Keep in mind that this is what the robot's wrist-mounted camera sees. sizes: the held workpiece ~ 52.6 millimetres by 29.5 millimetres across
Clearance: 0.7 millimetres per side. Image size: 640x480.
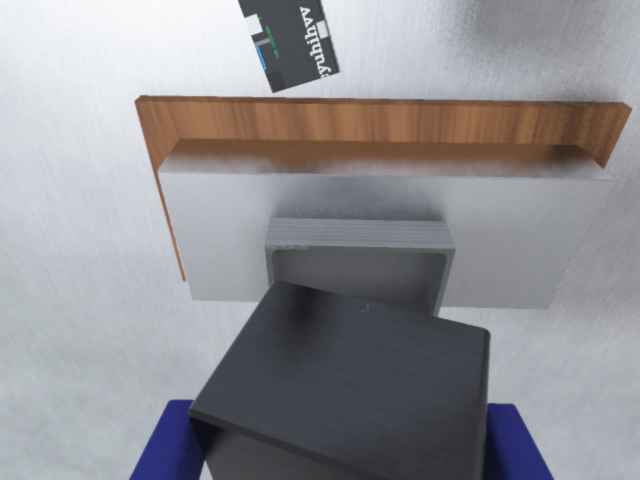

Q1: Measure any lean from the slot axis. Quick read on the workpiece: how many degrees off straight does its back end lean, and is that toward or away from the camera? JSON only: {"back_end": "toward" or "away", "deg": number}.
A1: {"back_end": "toward", "deg": 3}
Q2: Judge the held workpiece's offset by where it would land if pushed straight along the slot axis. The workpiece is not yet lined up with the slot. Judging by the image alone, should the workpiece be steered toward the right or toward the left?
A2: Toward the left
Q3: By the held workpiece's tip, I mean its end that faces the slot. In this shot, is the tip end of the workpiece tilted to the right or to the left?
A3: It's tilted to the right.
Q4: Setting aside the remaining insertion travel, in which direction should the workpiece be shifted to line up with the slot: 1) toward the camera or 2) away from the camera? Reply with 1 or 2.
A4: 2
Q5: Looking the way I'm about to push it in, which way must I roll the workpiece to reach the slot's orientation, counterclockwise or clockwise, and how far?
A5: Clockwise, 2°.
